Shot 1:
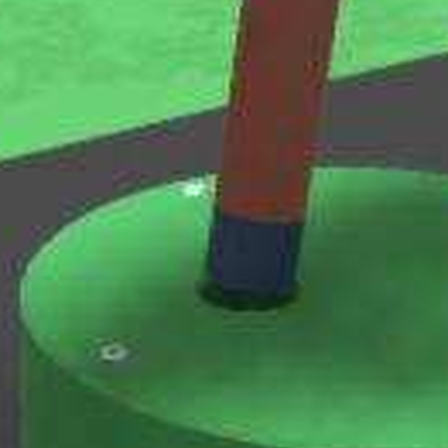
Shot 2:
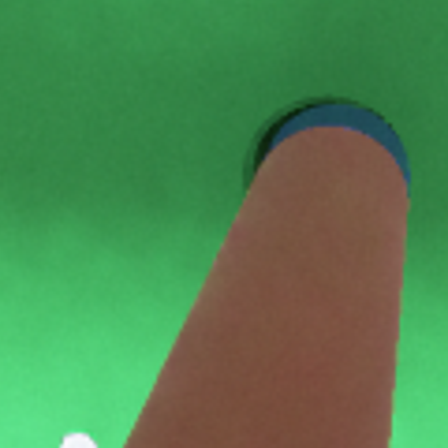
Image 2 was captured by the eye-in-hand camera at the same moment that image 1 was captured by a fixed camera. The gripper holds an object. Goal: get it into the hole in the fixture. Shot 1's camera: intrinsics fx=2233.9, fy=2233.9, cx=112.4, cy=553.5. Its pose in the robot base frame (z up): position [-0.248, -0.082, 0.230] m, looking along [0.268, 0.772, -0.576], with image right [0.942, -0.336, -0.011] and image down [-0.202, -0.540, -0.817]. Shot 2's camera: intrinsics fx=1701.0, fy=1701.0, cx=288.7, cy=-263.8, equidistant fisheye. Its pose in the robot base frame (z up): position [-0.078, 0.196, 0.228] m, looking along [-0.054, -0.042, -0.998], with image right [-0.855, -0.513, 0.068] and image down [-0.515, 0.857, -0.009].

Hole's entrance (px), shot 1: [247, 289]
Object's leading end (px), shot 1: [248, 280]
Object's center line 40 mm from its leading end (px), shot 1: [283, 47]
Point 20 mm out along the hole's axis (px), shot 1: [252, 177]
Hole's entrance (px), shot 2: [325, 175]
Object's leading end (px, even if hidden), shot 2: [337, 173]
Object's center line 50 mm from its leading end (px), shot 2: [301, 309]
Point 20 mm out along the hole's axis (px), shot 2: [329, 233]
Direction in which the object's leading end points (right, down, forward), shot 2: [0.08, 0.04, 1.00]
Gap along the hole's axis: 2.4 mm
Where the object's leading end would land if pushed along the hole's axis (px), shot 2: [336, 167]
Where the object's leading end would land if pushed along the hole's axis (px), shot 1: [248, 293]

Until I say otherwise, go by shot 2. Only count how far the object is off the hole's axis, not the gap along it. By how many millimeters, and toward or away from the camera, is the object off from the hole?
0.9 mm toward the camera.

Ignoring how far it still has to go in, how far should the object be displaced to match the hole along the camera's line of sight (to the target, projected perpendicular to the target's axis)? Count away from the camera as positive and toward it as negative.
+0.9 mm

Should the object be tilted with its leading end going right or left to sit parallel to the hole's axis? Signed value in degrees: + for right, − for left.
-4.5

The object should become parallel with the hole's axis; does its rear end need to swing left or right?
Right

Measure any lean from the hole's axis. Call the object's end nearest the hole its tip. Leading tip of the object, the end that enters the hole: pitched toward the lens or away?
Away

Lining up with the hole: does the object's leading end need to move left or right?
Left

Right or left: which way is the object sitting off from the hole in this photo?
right
